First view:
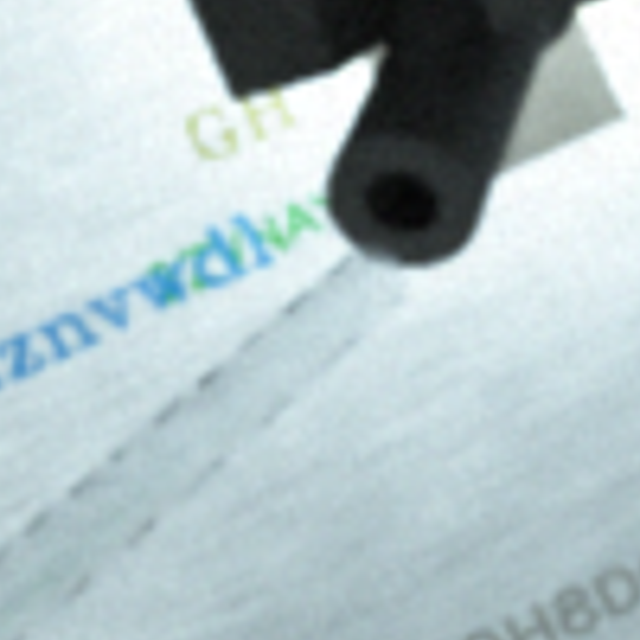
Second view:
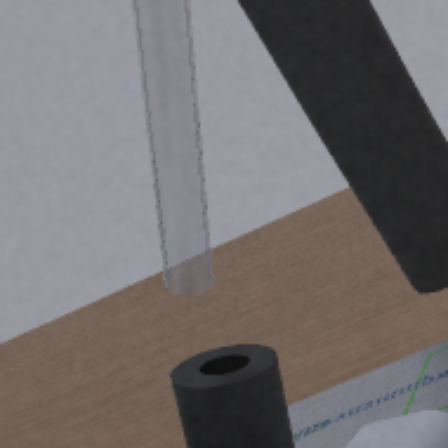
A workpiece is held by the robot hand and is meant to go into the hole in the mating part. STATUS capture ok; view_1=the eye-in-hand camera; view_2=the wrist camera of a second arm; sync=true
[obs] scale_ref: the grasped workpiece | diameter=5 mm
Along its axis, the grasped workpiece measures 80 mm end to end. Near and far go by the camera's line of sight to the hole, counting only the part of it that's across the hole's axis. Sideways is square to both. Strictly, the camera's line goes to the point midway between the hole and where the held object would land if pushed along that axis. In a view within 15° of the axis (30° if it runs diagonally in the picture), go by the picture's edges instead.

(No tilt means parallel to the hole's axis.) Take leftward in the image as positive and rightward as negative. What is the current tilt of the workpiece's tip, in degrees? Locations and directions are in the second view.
5.0°

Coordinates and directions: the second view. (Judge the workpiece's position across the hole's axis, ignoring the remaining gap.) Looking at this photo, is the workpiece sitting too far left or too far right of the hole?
It's sitting too far left.

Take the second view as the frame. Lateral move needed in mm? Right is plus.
1.8 mm

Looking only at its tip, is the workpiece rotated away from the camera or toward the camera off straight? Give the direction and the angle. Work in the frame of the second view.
Away from the camera, 16.8°

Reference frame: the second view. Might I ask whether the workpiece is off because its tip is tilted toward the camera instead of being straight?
No

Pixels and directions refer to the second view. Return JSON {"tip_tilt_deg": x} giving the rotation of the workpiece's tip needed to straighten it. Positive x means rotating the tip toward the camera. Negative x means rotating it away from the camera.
{"tip_tilt_deg": 16.8}
